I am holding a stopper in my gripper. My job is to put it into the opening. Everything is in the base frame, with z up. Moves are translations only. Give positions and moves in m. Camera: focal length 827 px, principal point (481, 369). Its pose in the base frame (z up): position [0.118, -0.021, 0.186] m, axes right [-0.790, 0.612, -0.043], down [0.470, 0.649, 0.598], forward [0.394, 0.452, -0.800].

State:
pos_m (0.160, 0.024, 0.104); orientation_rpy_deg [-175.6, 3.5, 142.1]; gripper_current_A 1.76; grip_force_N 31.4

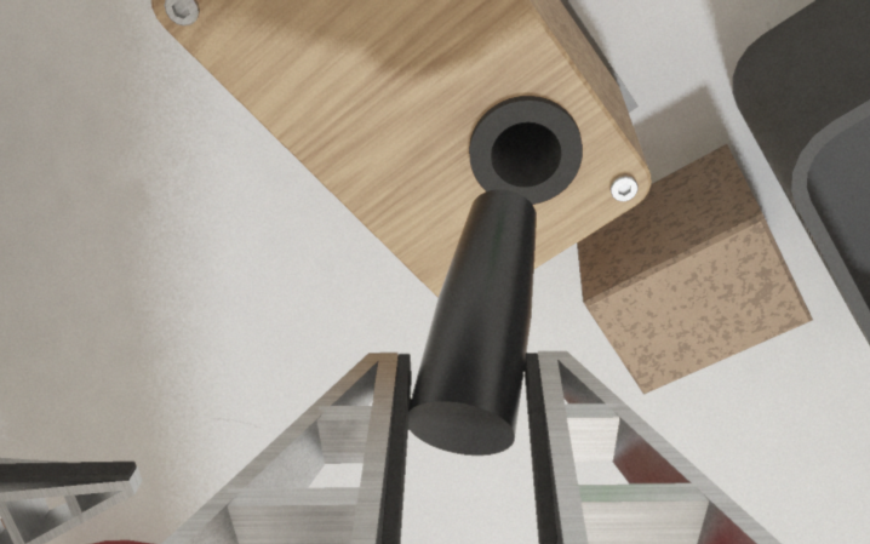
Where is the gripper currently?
(0.160, 0.024, 0.104)
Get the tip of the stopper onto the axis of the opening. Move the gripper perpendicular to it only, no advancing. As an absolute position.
(0.161, 0.035, 0.103)
